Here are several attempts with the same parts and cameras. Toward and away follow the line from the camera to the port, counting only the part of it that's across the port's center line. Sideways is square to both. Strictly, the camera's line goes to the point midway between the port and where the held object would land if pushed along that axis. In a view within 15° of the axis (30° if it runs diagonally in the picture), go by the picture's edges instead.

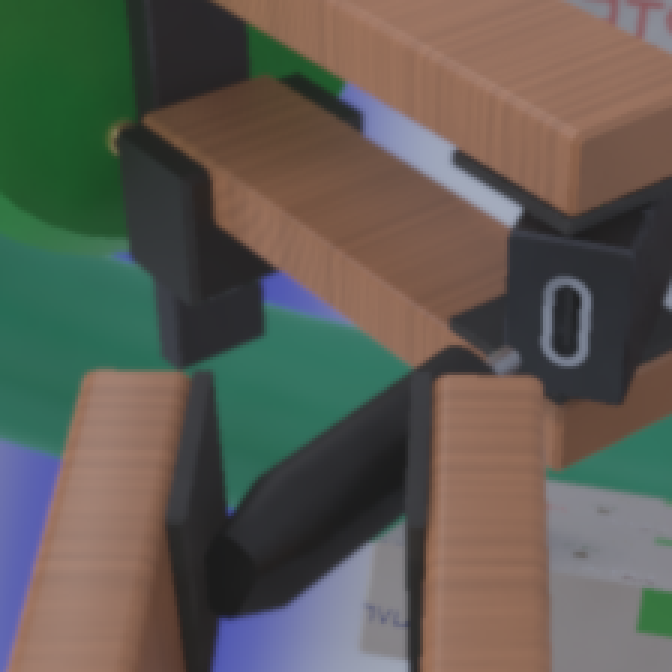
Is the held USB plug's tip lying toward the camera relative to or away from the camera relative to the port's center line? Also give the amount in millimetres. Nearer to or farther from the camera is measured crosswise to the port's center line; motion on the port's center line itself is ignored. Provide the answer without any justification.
Away, 2 mm
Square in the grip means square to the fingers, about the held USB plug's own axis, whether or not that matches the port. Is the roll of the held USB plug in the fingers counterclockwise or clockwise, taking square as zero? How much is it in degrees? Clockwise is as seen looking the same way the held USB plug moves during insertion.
Clockwise, 28°
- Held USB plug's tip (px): (498, 376)

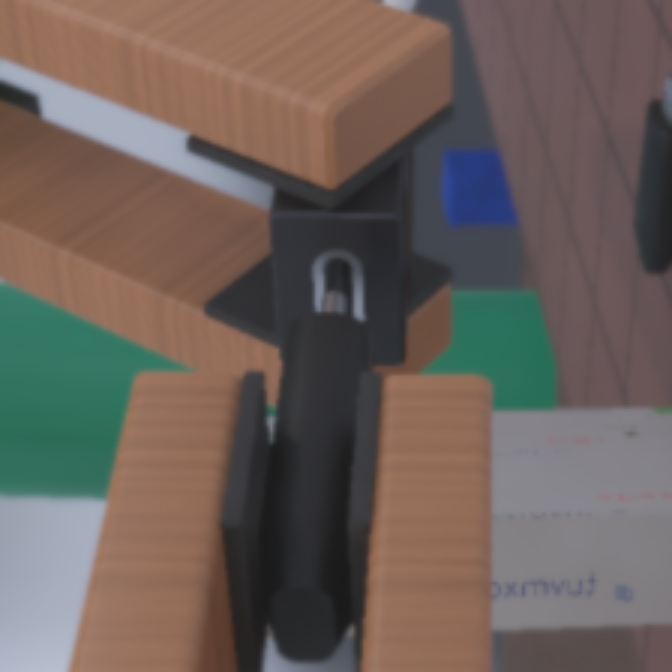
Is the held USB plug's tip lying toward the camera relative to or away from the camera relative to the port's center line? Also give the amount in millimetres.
0 mm
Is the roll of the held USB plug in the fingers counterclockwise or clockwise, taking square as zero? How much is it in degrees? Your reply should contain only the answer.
0°
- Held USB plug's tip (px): (335, 324)

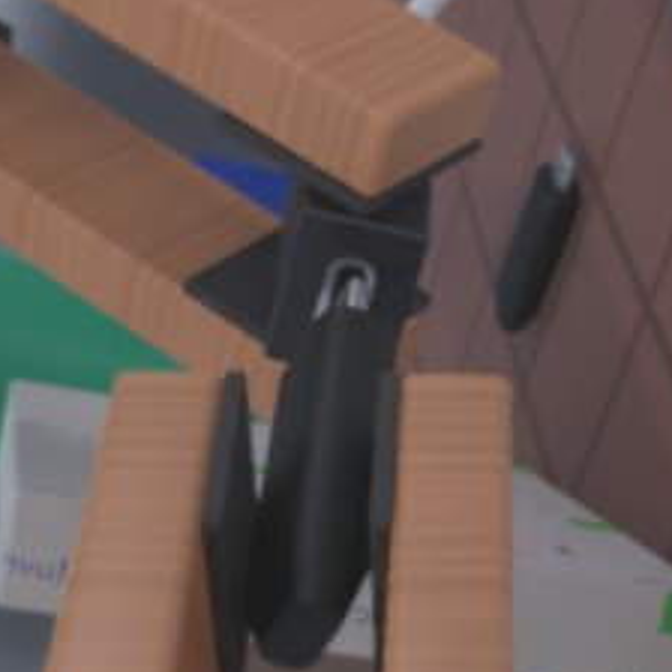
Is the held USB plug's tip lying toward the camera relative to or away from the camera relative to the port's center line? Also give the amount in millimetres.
Toward, 2 mm
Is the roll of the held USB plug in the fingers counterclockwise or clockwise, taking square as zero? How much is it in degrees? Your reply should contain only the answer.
Clockwise, 26°
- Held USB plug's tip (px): (345, 307)

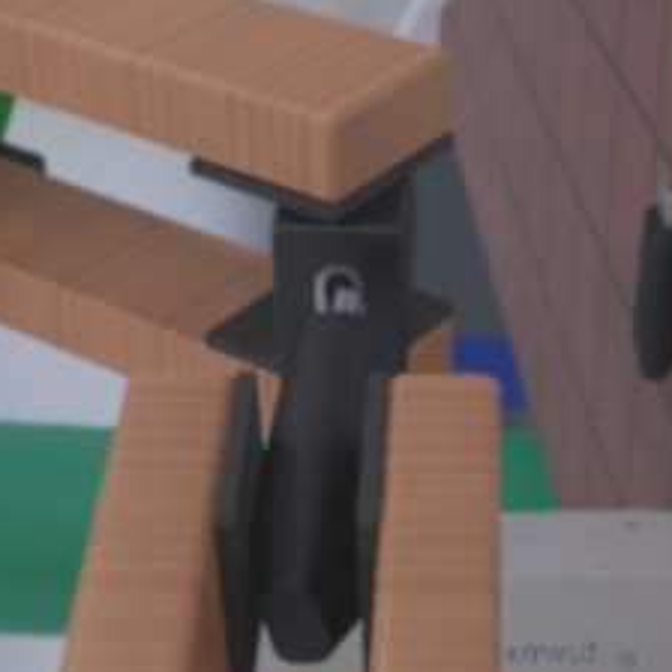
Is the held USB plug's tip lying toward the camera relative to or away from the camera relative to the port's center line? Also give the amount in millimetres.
Toward, 2 mm
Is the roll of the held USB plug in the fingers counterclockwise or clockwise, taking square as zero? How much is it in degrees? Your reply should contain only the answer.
Counterclockwise, 10°
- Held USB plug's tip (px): (353, 321)

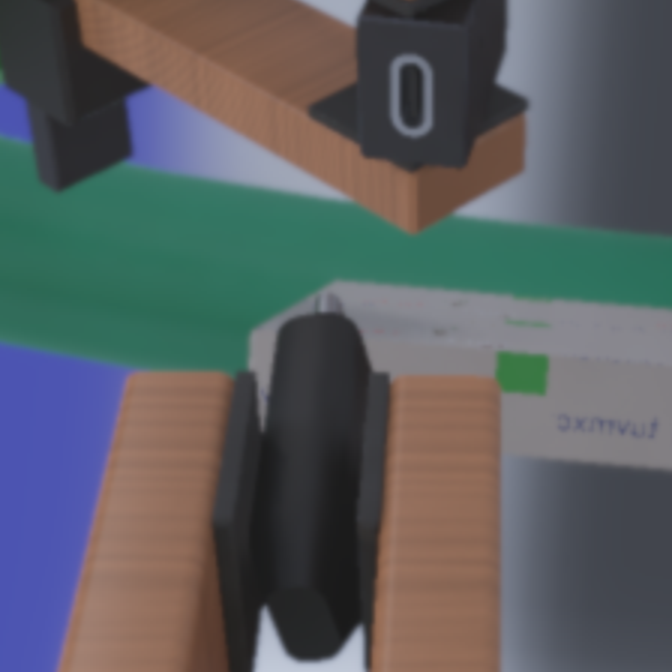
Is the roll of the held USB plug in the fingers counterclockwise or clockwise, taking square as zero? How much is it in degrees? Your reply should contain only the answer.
Counterclockwise, 13°
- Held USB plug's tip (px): (335, 324)
